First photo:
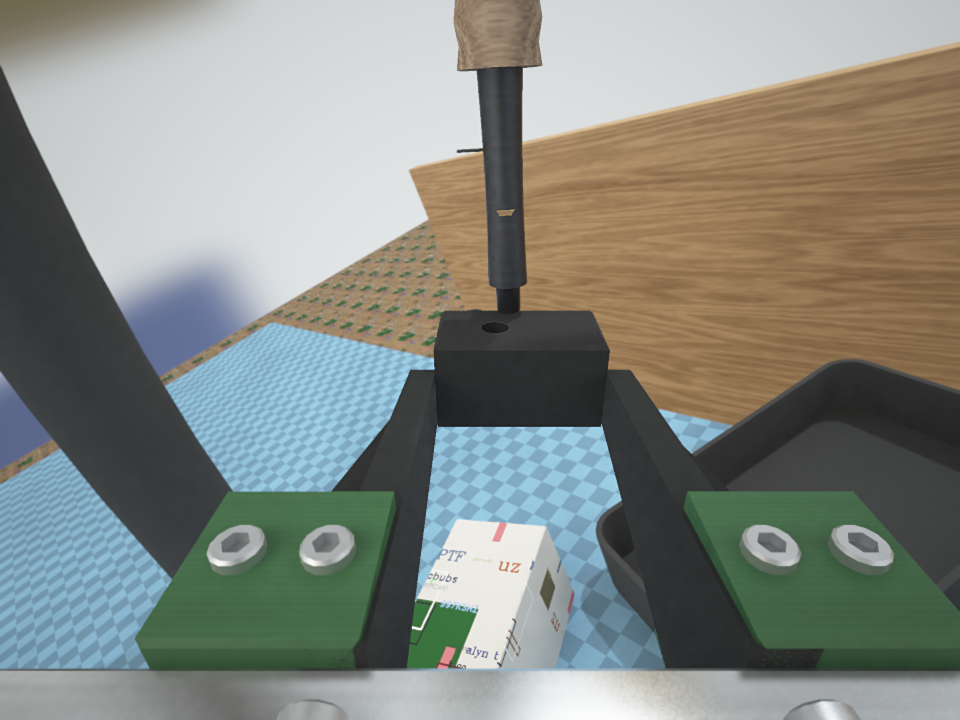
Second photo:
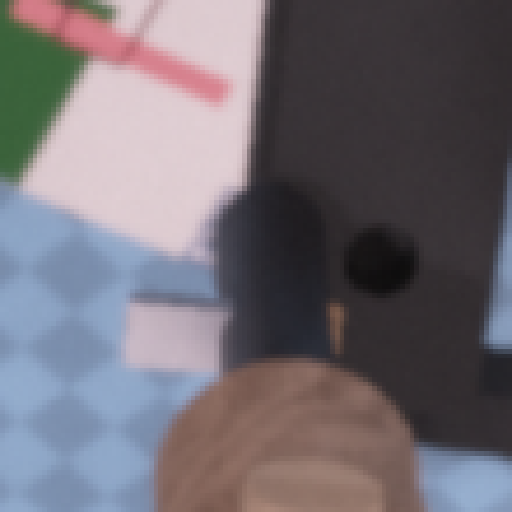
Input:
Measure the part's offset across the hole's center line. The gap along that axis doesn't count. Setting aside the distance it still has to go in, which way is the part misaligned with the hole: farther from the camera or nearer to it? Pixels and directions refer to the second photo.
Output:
Nearer
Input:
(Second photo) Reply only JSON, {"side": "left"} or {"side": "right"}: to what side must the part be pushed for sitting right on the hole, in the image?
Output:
{"side": "right"}
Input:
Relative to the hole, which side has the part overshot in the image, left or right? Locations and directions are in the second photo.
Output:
Left
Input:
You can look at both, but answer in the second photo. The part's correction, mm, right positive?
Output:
6.5 mm
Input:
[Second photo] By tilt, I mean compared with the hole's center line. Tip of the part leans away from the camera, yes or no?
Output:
No
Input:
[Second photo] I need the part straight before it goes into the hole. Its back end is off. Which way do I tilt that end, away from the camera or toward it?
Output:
Toward the camera.
